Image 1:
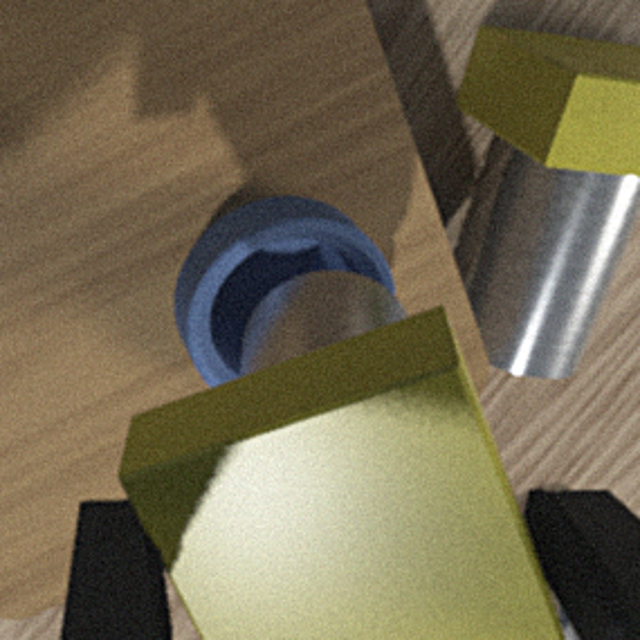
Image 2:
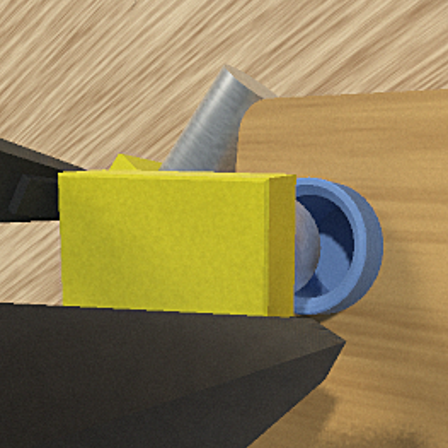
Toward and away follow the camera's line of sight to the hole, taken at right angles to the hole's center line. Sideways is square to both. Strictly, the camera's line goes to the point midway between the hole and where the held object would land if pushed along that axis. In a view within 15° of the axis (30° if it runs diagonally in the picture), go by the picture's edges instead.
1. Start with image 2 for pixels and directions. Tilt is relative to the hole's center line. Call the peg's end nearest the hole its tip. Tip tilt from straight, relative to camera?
14° away from the camera.

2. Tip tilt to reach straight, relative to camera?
14° toward the camera.

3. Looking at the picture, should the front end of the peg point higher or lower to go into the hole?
lower

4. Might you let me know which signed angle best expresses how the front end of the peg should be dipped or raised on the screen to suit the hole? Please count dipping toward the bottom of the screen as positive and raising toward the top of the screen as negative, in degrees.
+9°

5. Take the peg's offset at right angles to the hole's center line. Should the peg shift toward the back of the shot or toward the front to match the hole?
Toward the front
